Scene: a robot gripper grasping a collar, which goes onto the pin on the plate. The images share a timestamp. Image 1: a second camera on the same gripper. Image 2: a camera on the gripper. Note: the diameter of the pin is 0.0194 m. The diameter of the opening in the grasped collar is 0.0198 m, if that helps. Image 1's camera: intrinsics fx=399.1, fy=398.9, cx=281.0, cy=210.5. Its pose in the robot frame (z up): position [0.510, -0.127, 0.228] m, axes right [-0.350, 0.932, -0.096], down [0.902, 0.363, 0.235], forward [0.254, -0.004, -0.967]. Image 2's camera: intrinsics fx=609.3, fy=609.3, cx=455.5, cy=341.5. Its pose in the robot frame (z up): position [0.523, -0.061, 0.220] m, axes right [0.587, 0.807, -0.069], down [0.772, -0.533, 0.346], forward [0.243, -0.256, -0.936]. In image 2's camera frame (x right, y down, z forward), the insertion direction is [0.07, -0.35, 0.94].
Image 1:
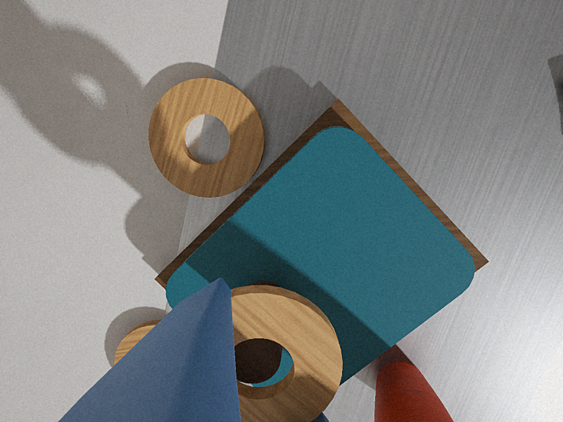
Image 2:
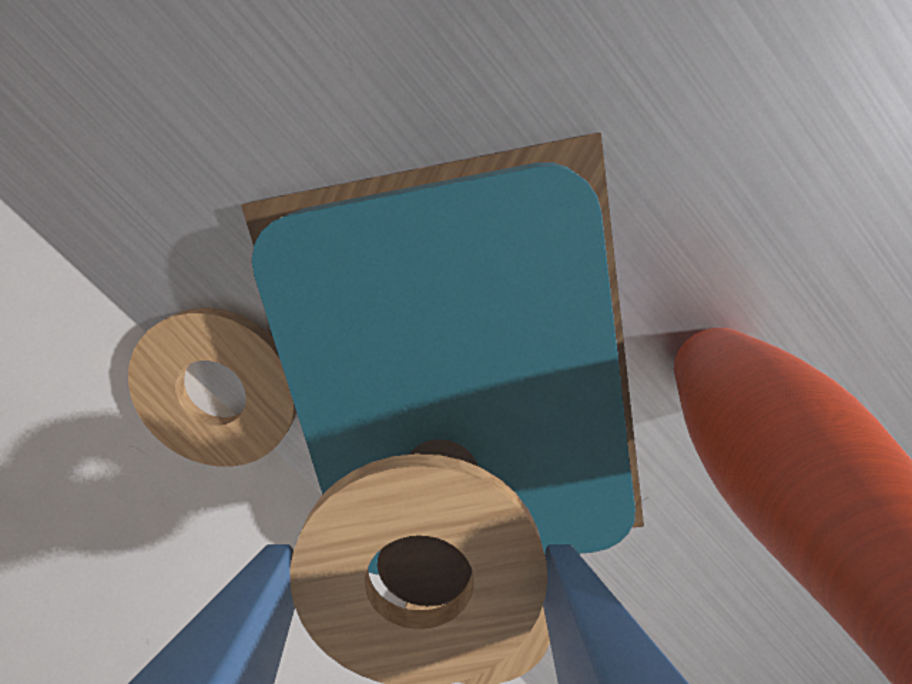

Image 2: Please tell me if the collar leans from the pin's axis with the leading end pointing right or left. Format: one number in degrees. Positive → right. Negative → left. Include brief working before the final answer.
Leading end at [420, 565]
10 mm back along its center line: [418, 601]
If it were straight, that would be at [413, 605]
The difference has a component of 4.5 px right
At about 5.76 px/mm, that's 4.5 / 5.76 = 0.8 mm
Its back end leans asin(0.8 / 10) = 5° that way, so its leading end points left
So: -5
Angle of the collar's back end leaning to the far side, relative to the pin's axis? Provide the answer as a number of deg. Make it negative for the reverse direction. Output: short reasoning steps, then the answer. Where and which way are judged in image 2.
If it were straight, the collar would be seen about 41° from end-on
It's seen about 36° from end-on
Its back end leans 41 - 36 = 5° to the near side, so its leading end points to the far side
So: -5
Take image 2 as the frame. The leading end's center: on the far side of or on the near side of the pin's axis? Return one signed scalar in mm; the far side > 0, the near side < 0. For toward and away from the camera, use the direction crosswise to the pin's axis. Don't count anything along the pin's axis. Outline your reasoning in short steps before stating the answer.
Image 2: leading end at [420, 565], pin at [424, 575]
Image 1: leading end at [259, 358], pin at [247, 359]
Let g be the gap along the axis, d the offset away from image 2's camera, and s the offset to the right in image 2
s ≈ -1.0 mm
In image 2 it looks -1.6 mm out along the axis: 0.67 g + 0.75 d = -1.6
In image 1 it looks 3.0 mm across the axis (right is positive): -0.77 d + 0.64 s = 3.0
Solving: g = 2.9 mm, d = -4.7 mm
So: -4.7
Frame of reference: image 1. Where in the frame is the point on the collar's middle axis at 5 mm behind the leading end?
[258, 369]
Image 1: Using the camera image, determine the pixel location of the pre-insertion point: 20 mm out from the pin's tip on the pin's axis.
[233, 407]
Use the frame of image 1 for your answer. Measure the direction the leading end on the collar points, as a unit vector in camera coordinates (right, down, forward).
[-0.02, -0.27, 0.96]
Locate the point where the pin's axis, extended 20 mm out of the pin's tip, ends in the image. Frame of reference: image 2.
[409, 660]
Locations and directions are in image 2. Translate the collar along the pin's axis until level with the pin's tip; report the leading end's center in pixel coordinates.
[422, 555]
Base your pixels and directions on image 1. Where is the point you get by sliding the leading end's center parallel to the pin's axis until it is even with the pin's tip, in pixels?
[260, 352]
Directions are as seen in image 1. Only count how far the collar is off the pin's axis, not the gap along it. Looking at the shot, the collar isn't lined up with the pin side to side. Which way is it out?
Right
